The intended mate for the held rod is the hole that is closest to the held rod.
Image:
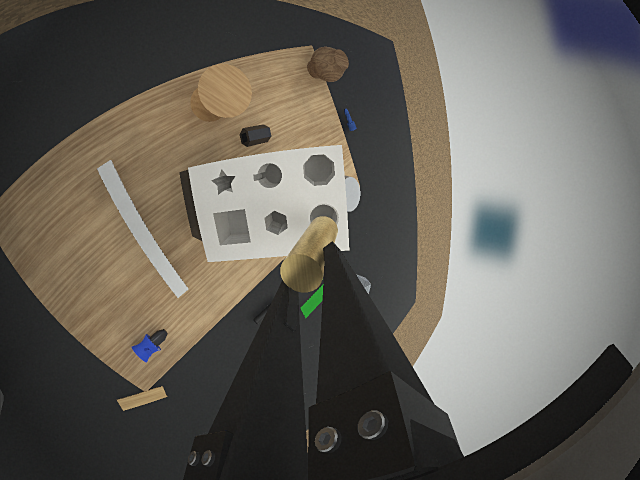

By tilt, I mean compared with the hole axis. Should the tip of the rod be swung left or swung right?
It should be swung left.
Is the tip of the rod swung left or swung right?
It's swung right.
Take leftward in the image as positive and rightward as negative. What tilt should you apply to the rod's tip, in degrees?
11°
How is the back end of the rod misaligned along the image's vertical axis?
Tilted down
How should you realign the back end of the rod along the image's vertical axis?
Tilt it up
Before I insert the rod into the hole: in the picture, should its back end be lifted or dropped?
Lifted
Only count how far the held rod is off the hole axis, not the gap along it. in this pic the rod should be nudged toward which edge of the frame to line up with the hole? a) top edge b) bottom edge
a
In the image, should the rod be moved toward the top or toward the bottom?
Top
